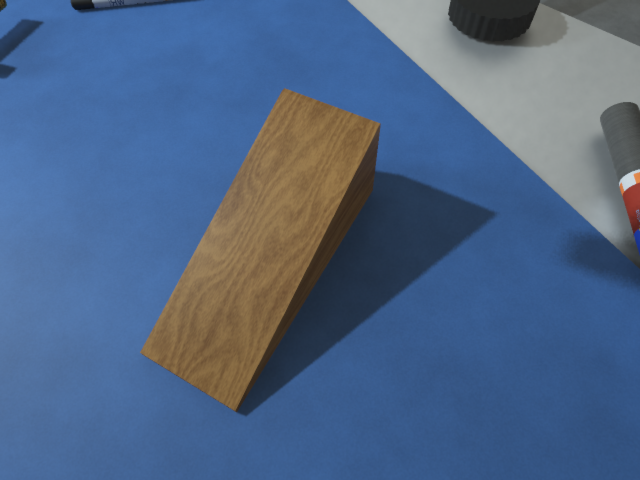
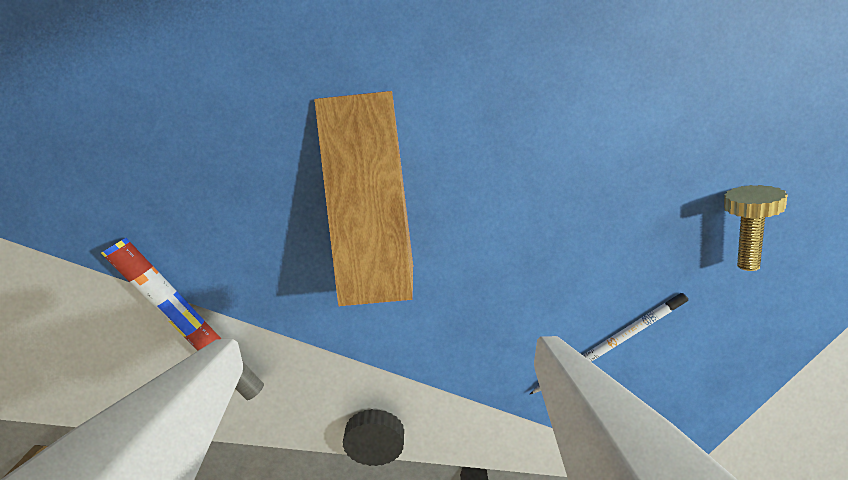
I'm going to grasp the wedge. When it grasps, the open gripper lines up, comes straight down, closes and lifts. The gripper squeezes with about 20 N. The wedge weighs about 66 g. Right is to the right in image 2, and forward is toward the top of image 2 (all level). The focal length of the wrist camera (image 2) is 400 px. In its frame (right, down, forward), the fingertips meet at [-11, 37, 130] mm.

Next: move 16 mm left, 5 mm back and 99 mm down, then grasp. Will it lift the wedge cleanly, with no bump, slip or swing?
No

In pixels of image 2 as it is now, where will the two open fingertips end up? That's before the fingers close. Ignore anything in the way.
[285, 240] and [458, 239]

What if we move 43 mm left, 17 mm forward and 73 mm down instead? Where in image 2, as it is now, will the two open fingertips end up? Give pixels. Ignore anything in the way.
[203, 221] and [407, 219]

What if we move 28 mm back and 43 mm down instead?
[290, 340] and [503, 338]
